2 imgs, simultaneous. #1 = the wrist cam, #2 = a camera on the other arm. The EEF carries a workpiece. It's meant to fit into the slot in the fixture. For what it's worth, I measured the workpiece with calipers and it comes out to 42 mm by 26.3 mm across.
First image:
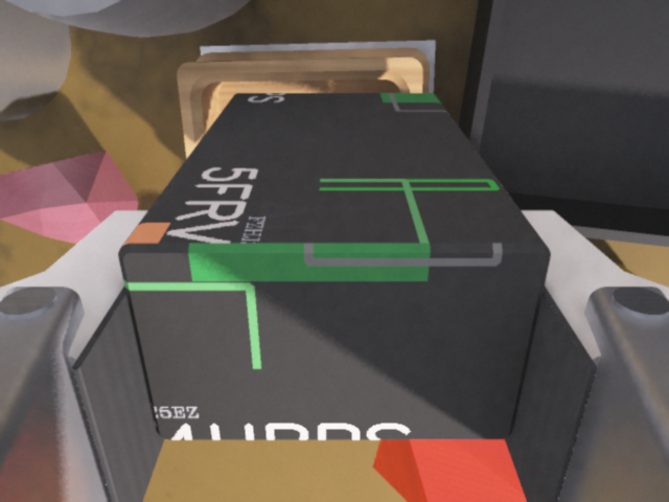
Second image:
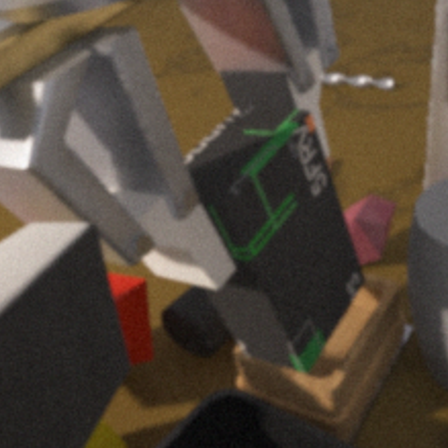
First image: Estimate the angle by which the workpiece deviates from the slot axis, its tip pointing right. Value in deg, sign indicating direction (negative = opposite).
-7
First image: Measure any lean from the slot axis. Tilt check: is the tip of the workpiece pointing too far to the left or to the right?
left
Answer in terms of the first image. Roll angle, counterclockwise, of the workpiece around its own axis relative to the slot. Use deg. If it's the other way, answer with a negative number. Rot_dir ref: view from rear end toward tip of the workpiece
-2
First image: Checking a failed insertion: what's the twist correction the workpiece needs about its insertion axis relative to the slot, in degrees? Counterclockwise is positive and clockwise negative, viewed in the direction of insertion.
2°
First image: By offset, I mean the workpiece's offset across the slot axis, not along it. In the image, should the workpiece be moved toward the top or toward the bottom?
Bottom
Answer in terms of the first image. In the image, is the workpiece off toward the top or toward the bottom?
Top
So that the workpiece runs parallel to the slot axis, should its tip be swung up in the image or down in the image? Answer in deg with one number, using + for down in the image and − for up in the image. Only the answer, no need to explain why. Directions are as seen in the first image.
8
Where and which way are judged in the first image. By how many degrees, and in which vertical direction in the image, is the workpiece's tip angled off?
8° up
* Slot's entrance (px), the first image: (299, 150)
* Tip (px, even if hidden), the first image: (334, 154)
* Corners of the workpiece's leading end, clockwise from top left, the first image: (235, 95), (433, 95), (423, 206), (245, 206)
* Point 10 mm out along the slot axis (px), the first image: (291, 158)
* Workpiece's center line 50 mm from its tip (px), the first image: (334, 271)
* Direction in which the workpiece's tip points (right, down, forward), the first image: [0.00, -0.47, 0.88]
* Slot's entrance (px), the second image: (320, 316)
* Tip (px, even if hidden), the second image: (307, 316)
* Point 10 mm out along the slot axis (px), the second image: (317, 296)
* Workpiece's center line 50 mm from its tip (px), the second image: (255, 202)
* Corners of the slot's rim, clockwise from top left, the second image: (314, 267), (385, 286), (328, 377), (248, 349)
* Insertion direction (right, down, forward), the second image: [0.05, 0.76, 0.65]
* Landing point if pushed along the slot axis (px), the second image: (310, 334)
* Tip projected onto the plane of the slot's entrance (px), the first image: (339, 147)
